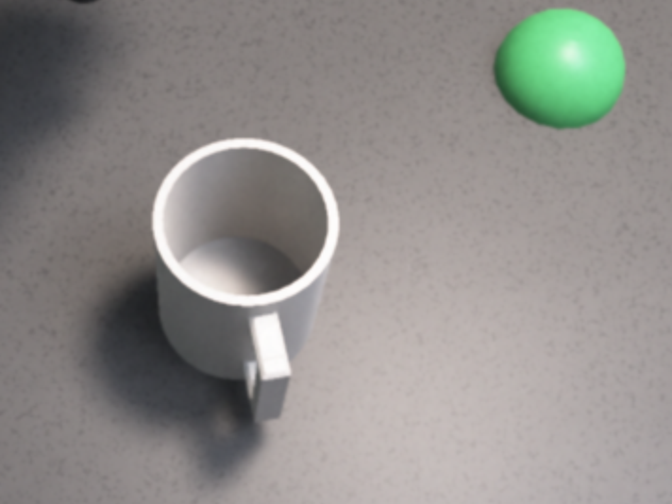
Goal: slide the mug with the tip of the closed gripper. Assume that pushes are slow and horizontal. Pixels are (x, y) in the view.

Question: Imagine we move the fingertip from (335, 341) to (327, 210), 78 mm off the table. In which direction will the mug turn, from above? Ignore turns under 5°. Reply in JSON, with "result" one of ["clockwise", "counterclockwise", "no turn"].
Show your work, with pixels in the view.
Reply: In the view, it goes mostly up.
The center of mass is at (243, 283). Projected to the push's height, it's at (246, 249).
The push's line passes right of the center of mass.
Pushing up, right of the center of mass, turns it counterclockwise.
Answer: {"result": "counterclockwise"}
